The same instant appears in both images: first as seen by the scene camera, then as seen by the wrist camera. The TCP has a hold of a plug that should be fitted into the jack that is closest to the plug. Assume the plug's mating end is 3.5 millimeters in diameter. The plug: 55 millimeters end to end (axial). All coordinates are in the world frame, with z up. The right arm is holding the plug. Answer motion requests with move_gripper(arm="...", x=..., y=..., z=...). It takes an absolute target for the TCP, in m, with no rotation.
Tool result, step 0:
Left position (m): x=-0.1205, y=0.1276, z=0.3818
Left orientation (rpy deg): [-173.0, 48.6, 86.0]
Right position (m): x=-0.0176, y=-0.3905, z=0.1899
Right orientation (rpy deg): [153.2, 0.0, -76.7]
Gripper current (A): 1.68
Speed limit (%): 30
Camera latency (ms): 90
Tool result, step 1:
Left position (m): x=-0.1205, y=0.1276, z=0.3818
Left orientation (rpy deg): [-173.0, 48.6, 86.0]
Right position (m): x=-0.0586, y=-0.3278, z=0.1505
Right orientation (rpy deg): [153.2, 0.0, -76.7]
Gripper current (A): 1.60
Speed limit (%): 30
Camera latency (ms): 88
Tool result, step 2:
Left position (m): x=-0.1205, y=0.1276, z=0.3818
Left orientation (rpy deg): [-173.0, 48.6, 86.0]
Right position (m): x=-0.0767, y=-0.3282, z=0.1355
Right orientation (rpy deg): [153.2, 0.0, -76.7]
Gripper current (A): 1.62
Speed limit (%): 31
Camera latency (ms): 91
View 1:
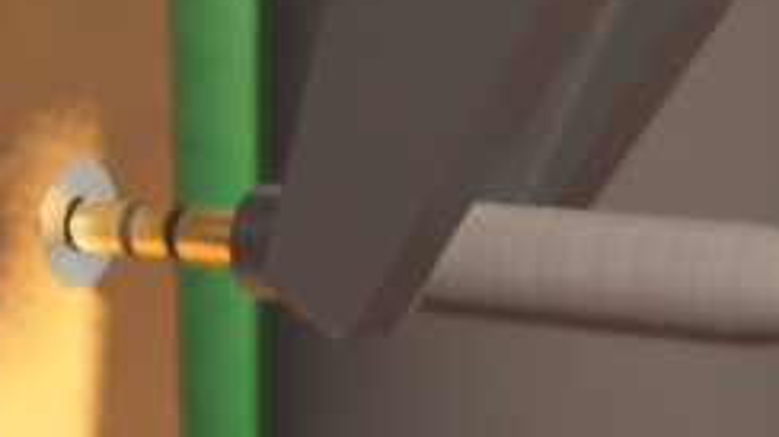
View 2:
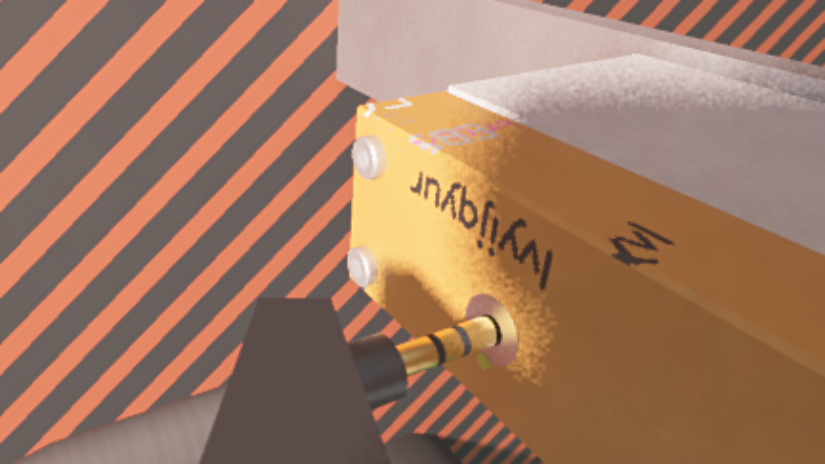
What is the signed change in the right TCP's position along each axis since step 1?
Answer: x=-0.0181, y=-0.0004, z=-0.0150
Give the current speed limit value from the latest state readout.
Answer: 31%
